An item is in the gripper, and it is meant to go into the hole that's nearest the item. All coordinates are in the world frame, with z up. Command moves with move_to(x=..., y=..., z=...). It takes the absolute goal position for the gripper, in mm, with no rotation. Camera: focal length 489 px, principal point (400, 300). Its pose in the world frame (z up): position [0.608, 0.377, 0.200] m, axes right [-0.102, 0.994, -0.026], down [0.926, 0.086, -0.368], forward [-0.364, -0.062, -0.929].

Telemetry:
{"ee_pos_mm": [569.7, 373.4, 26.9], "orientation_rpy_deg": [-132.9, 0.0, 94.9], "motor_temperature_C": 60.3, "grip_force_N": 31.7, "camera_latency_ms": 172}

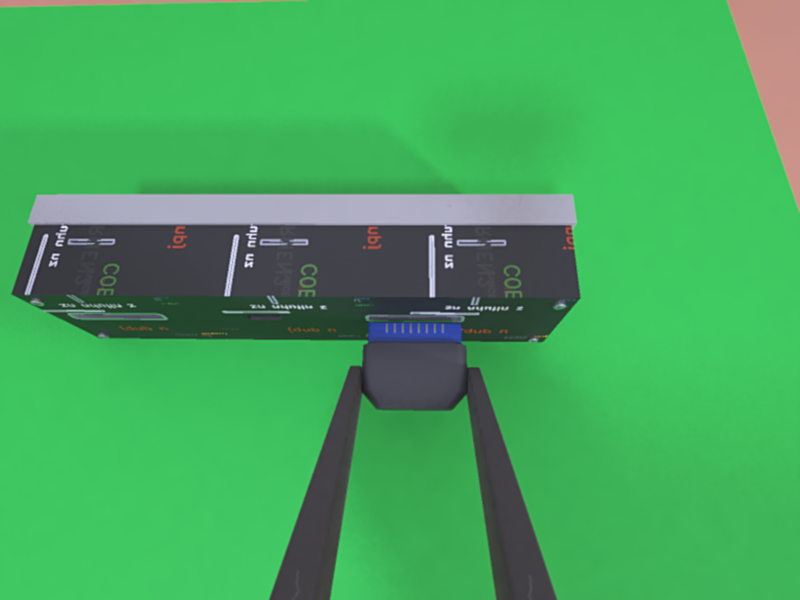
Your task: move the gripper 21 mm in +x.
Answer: move_to(x=590.7, y=373.4, z=26.9)

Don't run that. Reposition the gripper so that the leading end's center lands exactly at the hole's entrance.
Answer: move_to(x=567.5, y=373.2, z=26.9)

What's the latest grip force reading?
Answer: 31.7 N
